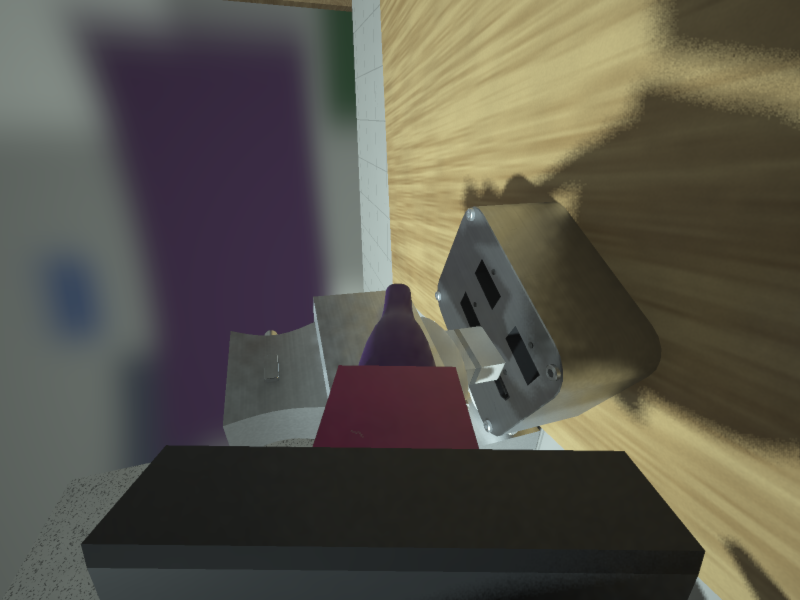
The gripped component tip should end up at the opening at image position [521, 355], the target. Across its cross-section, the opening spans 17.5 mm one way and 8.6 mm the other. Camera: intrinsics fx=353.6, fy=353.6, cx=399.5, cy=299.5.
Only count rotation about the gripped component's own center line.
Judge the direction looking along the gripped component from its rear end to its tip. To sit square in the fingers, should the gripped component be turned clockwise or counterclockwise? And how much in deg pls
counterclockwise, 20°
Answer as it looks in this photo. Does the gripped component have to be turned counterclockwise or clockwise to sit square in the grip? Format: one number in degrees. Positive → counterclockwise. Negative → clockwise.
20
